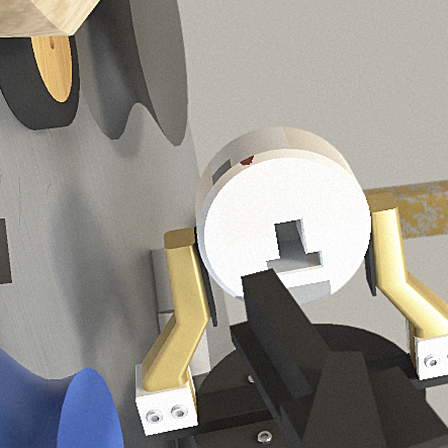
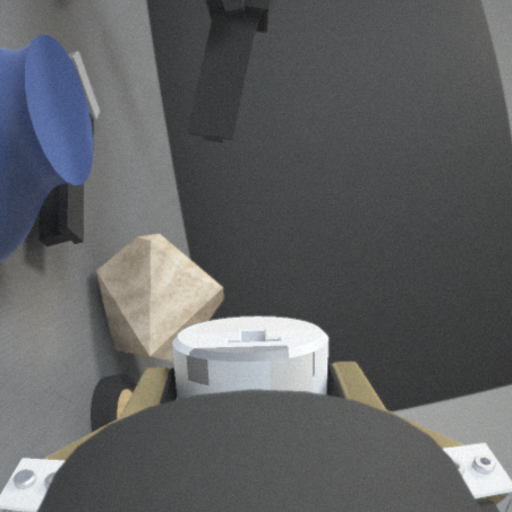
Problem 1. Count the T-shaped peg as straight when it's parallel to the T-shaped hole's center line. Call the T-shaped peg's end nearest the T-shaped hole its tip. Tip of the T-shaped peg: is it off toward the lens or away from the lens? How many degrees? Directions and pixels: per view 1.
Toward the lens, 4°
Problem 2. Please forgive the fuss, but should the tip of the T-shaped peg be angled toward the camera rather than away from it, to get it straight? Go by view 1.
No
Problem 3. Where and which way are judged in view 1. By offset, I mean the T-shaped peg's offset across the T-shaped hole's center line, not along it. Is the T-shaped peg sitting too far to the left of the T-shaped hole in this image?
Yes
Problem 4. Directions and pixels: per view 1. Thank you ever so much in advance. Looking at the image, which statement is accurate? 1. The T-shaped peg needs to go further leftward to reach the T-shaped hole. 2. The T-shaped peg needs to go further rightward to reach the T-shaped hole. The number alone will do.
2
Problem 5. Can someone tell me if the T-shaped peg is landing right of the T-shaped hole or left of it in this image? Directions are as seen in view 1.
It's landing left of it.
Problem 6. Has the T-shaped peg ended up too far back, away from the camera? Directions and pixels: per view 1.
No
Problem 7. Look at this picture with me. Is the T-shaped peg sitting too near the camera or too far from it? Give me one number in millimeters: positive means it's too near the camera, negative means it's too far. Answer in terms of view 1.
+19.6 mm
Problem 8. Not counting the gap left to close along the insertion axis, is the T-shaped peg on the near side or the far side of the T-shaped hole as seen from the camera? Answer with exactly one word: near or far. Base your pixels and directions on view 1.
near
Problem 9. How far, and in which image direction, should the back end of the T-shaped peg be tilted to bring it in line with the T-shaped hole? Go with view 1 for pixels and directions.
12° to the left
